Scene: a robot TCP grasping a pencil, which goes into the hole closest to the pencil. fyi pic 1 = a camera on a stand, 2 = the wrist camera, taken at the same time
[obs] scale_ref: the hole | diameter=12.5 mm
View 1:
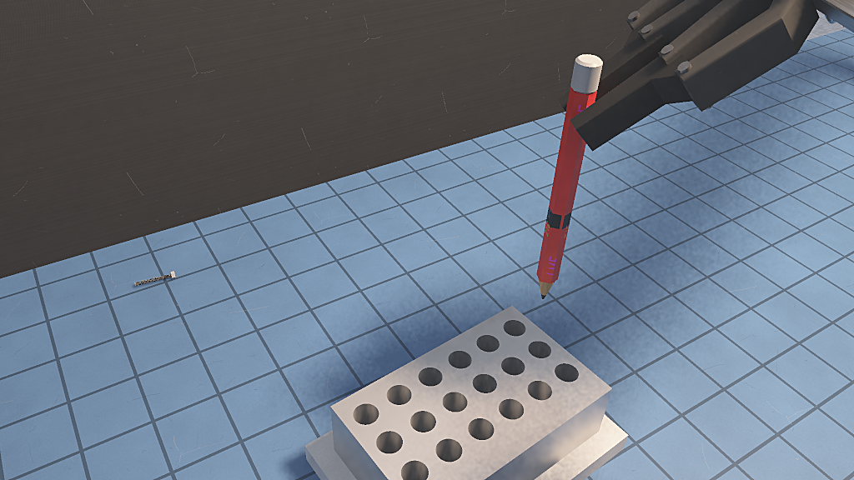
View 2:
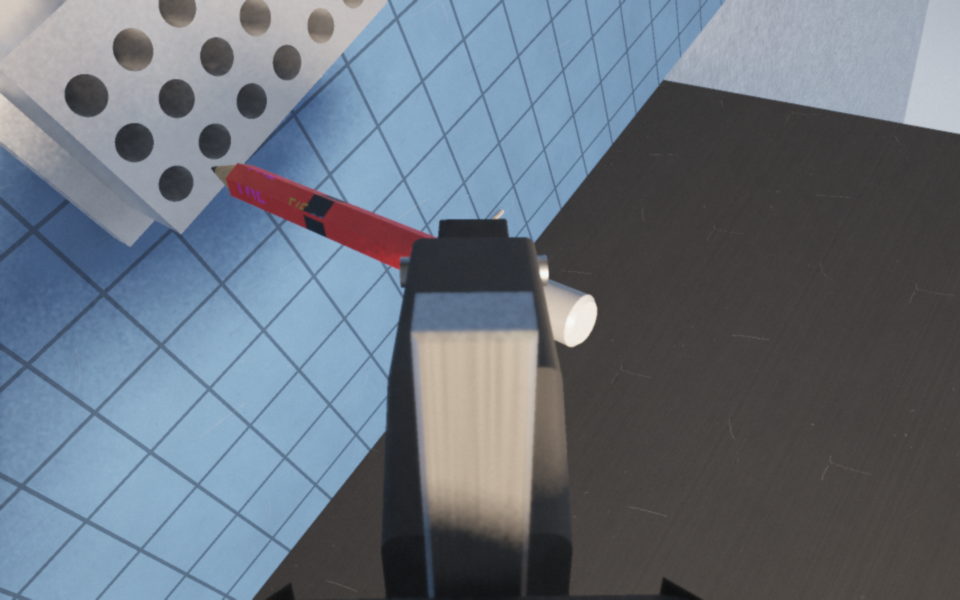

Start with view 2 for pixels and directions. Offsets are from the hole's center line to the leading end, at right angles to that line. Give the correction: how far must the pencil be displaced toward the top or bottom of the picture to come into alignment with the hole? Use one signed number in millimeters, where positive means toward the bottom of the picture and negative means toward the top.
+2 mm
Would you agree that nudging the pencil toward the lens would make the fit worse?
No
